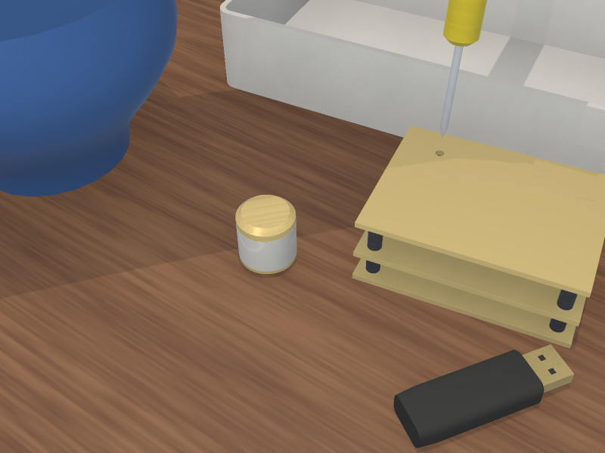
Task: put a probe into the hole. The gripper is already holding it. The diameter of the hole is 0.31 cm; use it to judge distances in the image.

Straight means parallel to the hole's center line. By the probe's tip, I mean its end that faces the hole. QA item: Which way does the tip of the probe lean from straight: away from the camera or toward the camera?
The tip leans 7.2° toward the camera.

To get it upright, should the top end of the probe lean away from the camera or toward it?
toward

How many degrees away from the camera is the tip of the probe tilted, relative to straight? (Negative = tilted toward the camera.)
-7.2°

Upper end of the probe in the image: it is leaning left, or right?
right

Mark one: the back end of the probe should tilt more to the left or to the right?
left

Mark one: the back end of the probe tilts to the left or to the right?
right
